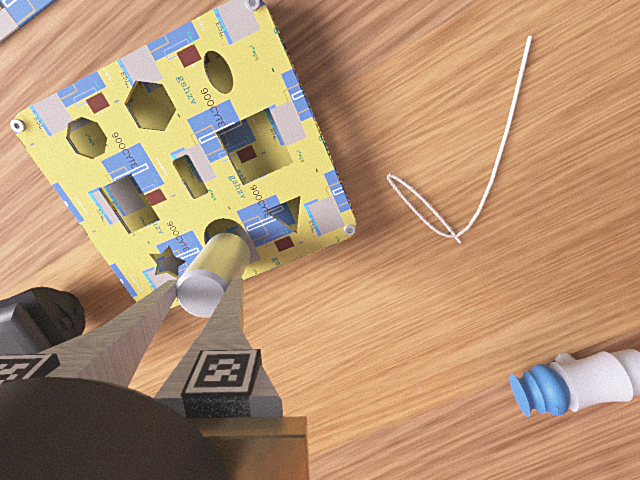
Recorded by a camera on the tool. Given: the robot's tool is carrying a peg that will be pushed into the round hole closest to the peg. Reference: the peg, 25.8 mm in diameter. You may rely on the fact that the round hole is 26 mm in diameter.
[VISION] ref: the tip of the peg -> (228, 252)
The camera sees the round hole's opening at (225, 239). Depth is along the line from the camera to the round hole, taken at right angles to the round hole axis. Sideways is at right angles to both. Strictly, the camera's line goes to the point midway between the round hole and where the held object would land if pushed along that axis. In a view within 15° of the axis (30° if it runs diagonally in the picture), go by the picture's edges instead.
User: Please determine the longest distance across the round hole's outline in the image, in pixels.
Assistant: 45 px
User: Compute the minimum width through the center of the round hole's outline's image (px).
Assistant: 40 px
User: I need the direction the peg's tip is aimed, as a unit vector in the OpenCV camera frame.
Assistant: [0.02, -0.37, 0.93]
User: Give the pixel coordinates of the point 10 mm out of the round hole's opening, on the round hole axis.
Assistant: (221, 245)
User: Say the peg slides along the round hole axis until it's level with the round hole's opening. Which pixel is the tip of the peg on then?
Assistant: (230, 249)
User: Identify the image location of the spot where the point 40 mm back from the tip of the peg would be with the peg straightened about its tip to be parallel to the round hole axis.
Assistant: (209, 286)
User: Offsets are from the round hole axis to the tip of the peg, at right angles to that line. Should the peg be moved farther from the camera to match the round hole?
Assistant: No
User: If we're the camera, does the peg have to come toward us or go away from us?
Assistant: toward us
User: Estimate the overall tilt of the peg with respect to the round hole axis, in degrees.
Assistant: 0.7°
